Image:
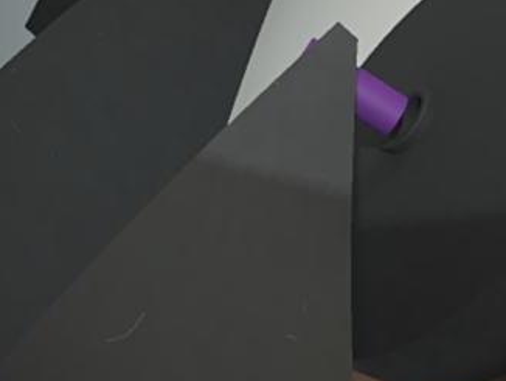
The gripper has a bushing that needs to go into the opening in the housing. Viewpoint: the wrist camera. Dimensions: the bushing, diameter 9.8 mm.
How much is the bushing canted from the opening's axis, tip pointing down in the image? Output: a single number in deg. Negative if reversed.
-4
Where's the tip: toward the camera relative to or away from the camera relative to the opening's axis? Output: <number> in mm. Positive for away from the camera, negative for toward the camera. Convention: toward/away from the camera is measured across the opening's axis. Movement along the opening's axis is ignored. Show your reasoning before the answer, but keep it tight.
Tip at (395, 116), opening at (402, 116)
Gap along the axis ≈ 4.4 mm
Pushed straight in, it lands at (410, 127)
Its miss has a component of 12.9 px toward the camera
Scale that way ≈ 1.81 px/mm
Offset = 12.9 / 1.81 = 7.1 mm
Final answer: -7.1
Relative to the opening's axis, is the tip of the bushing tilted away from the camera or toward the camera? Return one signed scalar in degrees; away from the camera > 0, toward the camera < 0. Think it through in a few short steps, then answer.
Tip at (395, 116)
10 mm back along its center line: (356, 92)
If it were straight, that would be at (360, 91)
The difference has a component of 3.3 px away from the camera
At about 1.49 px/mm, that's 3.3 / 1.49 = 2.2 mm
Its tail end leans asin(2.2 / 10) = 13° that way, so its tip points toward the camera
Final answer: -13
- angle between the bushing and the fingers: 91 deg
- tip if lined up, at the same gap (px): (388, 106)
